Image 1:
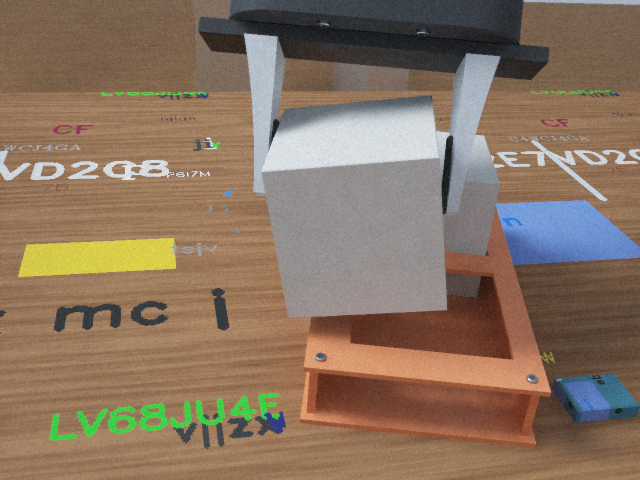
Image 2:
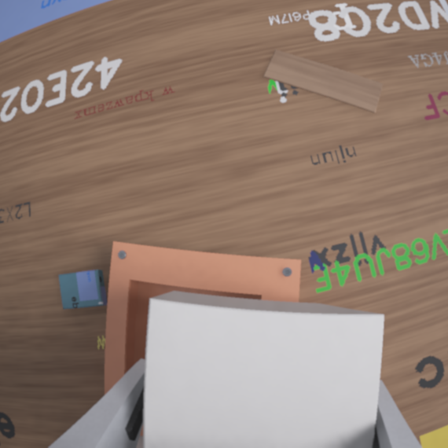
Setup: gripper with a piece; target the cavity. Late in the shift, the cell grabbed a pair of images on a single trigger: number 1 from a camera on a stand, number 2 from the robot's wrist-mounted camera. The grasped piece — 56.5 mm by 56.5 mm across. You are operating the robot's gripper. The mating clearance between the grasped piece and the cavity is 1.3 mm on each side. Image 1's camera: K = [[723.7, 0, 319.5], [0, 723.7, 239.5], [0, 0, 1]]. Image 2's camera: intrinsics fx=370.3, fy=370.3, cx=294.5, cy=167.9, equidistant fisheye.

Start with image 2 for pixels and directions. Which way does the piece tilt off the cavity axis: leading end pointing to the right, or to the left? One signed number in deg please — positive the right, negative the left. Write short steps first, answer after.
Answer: Leading end at (242, 369)
50 mm back along its center line: (260, 412)
If it were straight, that would be at (222, 414)
The difference has a component of 37.5 px to the right
At about 3.91 px/mm, that's 37.5 / 3.91 = 9.6 mm
Its back end leans asin(9.6 / 50) = 11° that way, so its leading end points to the left
Answer: -11
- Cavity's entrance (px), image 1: (427, 305)
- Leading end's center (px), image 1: (369, 271)
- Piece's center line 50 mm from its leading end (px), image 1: (355, 153)
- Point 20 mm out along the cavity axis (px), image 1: (435, 262)
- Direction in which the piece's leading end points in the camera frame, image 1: [0.13, 0.86, 0.50]
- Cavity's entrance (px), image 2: (188, 355)
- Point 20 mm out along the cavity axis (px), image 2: (175, 365)
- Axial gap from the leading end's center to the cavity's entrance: 13.0 mm
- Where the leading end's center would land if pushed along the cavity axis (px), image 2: (245, 361)
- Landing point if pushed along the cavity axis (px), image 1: (365, 299)
